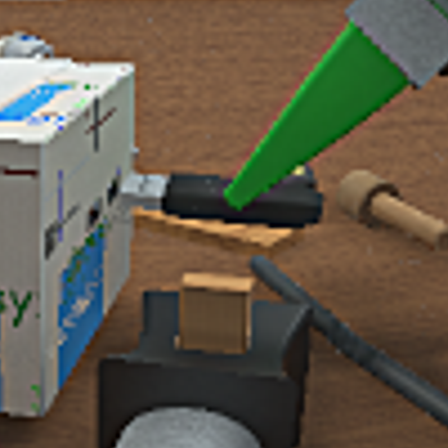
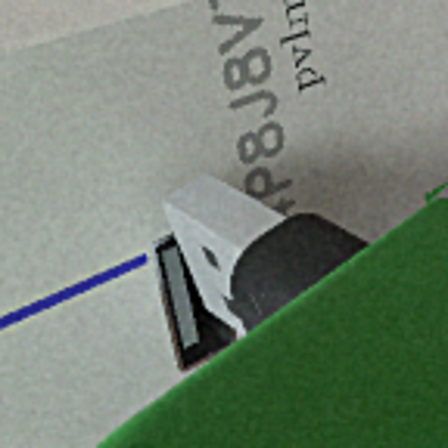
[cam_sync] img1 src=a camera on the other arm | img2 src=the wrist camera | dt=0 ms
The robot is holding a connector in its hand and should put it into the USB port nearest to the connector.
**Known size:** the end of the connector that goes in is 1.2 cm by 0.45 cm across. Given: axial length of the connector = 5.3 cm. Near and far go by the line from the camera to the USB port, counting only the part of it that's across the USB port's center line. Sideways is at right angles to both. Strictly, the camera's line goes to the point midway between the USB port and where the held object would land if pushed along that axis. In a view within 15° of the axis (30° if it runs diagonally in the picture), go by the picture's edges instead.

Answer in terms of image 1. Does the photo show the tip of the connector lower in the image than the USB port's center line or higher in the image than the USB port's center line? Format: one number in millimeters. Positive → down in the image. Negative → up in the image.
0

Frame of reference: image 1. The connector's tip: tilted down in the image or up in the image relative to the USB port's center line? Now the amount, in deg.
Up, 1°

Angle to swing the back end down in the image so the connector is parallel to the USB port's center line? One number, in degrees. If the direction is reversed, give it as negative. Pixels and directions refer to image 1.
-1

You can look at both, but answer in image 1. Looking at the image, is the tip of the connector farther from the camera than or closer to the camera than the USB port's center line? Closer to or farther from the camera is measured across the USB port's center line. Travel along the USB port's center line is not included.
Farther

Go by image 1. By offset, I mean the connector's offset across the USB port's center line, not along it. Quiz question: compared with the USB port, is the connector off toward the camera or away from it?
Away from it

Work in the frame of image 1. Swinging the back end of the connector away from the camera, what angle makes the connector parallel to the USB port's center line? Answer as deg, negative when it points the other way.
3

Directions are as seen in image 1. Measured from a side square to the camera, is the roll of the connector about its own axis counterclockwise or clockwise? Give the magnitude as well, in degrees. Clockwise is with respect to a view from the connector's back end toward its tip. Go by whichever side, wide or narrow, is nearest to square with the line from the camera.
Unclear from this view: somewhere between 17° counterclockwise and 63° counterclockwise. A closer look or another angle would help.

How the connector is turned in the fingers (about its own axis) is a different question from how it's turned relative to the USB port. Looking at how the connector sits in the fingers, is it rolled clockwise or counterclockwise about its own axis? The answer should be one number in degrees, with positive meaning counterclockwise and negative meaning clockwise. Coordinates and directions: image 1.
21

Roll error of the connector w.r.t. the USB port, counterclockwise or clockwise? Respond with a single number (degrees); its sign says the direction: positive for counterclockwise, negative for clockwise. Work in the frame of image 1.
10
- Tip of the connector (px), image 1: (123, 189)
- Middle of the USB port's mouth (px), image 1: (113, 190)
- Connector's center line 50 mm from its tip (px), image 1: (311, 207)
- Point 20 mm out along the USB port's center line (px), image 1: (189, 196)
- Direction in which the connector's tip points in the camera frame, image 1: [-0.94, -0.08, 0.33]
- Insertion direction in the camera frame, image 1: [-0.96, -0.06, 0.28]
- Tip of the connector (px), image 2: (206, 241)
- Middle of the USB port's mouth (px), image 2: (195, 296)
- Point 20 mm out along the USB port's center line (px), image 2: (337, 388)
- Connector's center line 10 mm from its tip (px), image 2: (277, 286)
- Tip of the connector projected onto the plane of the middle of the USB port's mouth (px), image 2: (196, 235)
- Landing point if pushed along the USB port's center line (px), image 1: (117, 189)
